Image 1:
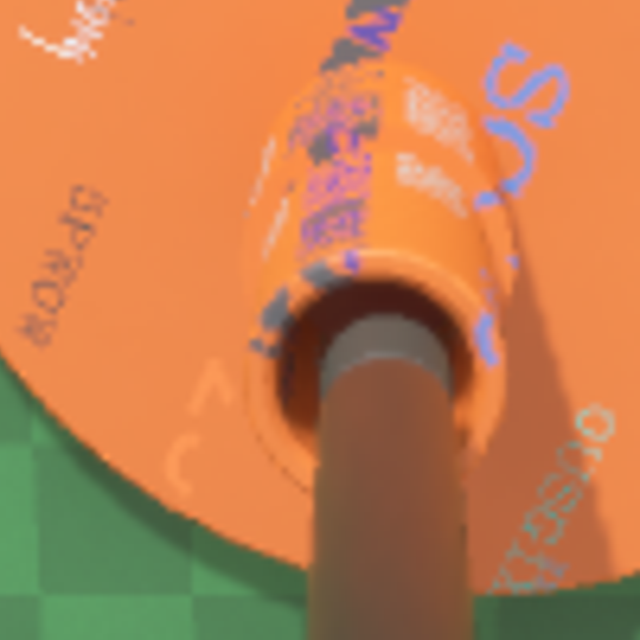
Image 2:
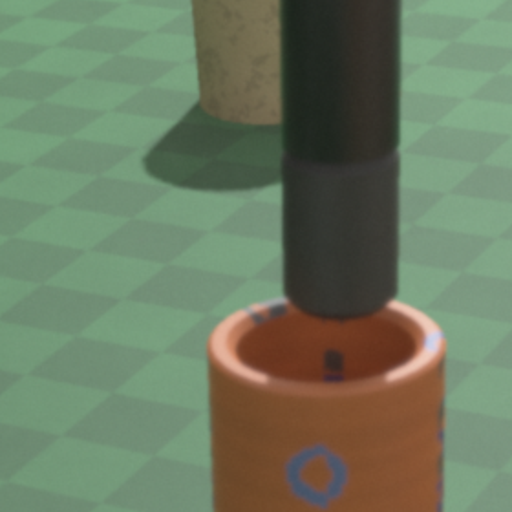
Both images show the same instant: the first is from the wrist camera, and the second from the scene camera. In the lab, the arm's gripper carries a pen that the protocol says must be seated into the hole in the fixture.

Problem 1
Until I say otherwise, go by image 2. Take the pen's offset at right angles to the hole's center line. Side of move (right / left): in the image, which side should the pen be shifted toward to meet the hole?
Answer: Left
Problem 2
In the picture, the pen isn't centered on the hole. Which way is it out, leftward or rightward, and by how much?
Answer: Rightward, 1.2 mm
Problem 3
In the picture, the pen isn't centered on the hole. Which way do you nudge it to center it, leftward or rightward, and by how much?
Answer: Leftward, 1.2 mm
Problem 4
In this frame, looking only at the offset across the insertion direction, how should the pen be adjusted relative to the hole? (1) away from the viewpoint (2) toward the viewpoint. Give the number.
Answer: 2
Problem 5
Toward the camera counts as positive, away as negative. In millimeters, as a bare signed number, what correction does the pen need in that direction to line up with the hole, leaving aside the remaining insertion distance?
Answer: 0.7
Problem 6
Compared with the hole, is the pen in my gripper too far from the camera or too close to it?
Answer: It's too far from the camera.
